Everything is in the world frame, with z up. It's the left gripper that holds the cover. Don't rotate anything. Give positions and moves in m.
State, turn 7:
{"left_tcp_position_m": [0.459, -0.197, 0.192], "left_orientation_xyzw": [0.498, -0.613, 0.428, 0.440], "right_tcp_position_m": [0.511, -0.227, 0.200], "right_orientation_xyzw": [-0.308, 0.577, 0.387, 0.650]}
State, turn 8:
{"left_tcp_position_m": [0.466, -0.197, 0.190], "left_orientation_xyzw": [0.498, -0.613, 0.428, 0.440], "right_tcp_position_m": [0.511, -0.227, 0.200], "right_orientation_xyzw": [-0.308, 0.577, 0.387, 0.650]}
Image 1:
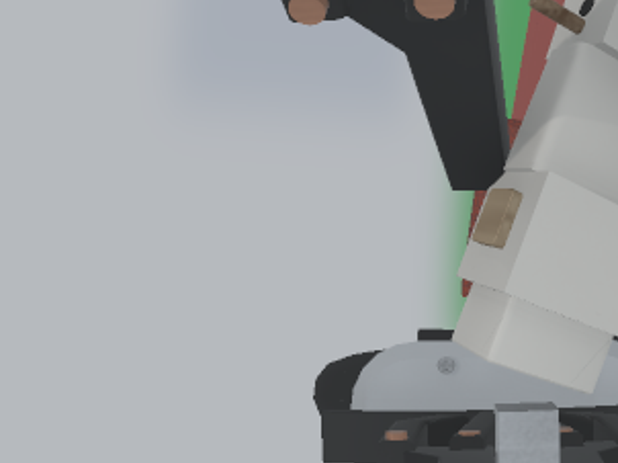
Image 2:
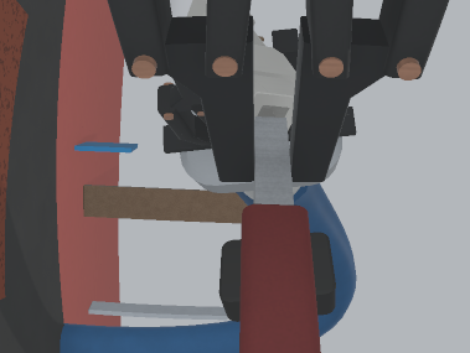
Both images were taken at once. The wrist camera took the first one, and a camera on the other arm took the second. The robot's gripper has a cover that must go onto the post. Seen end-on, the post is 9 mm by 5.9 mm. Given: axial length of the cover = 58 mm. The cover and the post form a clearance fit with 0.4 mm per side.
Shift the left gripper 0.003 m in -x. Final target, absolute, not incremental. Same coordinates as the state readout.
[0.463, -0.197, 0.190]
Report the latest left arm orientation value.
[0.498, -0.613, 0.428, 0.440]
